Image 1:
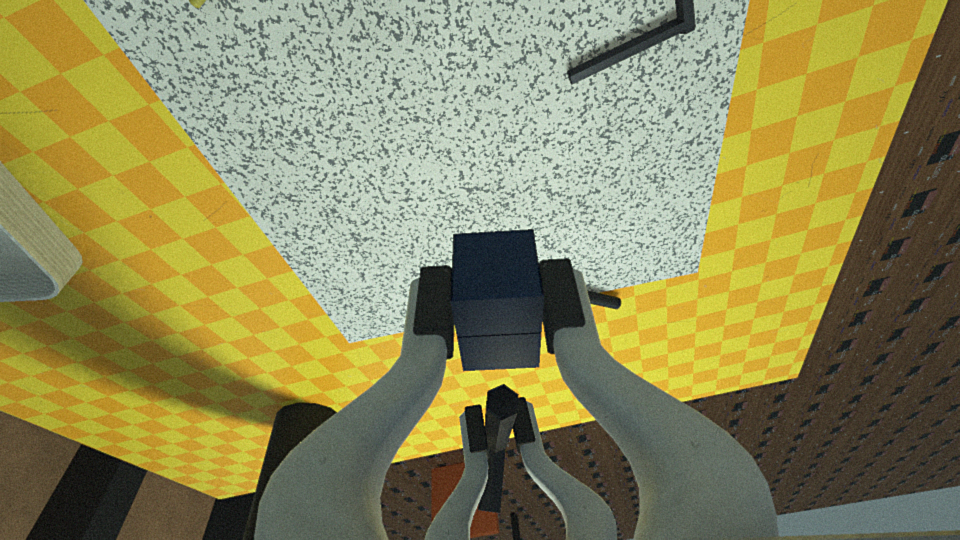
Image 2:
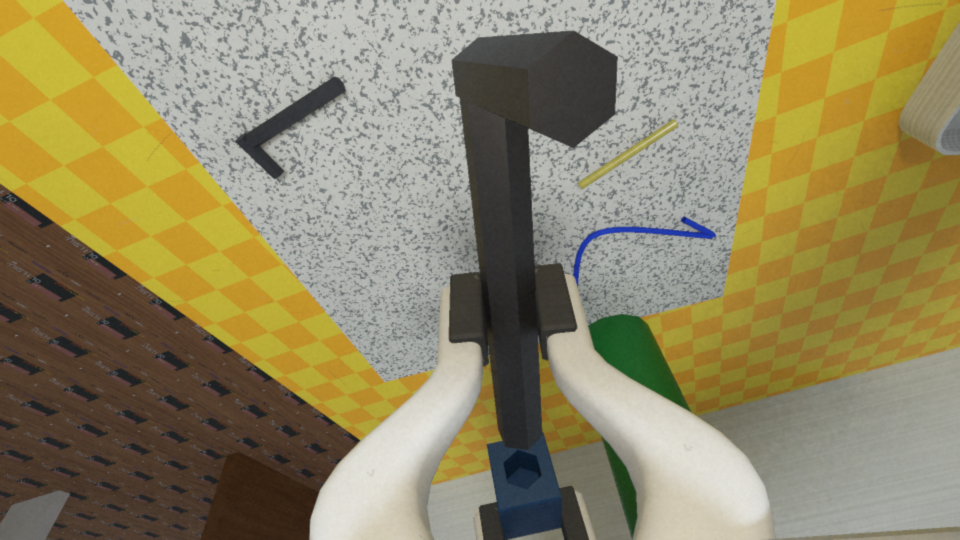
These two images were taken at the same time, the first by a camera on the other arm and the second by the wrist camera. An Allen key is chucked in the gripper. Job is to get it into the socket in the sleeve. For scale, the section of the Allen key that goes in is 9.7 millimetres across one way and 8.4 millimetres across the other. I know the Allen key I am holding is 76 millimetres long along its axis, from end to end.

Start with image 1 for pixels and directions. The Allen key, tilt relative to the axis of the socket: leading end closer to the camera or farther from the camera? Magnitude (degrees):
14.1 deg closer

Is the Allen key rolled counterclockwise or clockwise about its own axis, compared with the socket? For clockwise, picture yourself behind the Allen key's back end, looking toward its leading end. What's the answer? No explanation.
counterclockwise

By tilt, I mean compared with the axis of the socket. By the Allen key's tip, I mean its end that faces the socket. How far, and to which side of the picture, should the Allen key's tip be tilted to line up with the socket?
3.0° to the left

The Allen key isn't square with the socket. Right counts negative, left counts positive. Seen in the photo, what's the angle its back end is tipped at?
3.0°

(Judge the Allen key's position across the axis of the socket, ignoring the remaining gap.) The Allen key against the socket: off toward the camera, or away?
toward the camera

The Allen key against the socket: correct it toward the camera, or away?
away

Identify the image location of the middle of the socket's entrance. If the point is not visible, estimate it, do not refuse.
(499, 336)

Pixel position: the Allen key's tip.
(502, 401)

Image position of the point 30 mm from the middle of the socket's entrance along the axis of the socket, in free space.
(502, 399)

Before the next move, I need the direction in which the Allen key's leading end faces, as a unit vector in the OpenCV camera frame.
[-0.01, -0.49, -0.87]

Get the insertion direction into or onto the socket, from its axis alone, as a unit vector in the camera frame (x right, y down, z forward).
[-0.07, -0.69, -0.72]

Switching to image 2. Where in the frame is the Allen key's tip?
(520, 434)

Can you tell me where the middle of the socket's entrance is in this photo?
(522, 469)

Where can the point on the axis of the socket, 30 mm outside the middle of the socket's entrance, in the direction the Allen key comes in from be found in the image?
(514, 411)

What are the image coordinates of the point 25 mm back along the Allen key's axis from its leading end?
(512, 342)

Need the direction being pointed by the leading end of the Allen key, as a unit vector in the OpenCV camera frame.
[0.10, 0.87, 0.48]

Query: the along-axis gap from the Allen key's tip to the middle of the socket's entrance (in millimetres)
25.4

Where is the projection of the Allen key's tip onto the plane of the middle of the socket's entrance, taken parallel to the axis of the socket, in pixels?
(525, 480)

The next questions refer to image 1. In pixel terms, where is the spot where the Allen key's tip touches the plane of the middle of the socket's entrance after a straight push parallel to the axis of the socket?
(499, 347)
